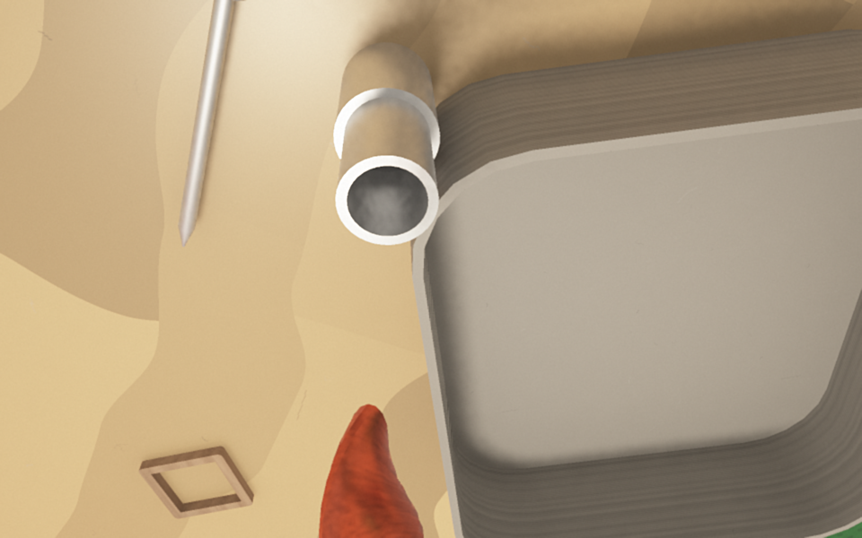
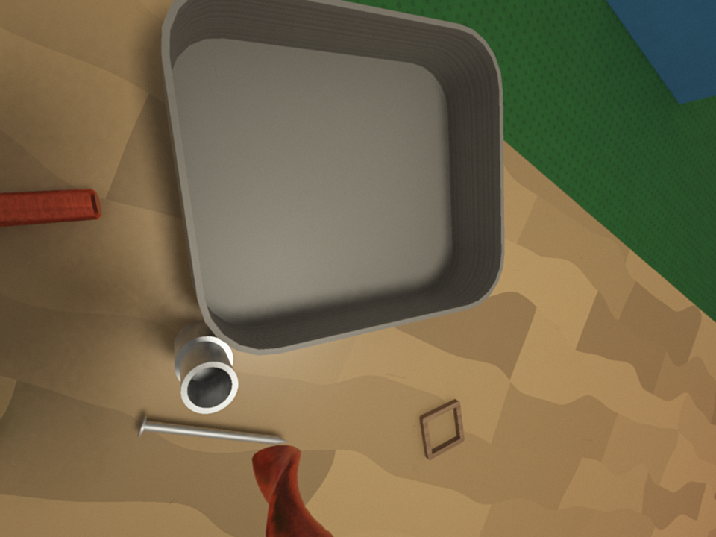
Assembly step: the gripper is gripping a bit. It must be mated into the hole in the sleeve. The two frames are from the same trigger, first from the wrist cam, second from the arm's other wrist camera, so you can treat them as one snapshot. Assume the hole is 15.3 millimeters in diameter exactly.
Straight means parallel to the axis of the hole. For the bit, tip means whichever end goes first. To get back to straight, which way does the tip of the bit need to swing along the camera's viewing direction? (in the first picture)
Toward the camera

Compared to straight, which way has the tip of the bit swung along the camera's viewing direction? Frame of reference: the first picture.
Away from the camera

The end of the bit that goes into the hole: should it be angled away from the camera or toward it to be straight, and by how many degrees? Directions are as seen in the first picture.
Toward the camera, 6°

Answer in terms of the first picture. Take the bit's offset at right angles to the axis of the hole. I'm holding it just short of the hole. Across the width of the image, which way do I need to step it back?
To the right.

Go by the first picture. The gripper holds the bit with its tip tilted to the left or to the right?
The tip is tilted to the left.

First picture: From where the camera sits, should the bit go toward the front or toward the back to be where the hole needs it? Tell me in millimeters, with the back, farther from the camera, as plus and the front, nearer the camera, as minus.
-12.9 mm

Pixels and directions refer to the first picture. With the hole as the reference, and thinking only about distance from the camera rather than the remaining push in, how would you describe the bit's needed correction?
Closer to the camera
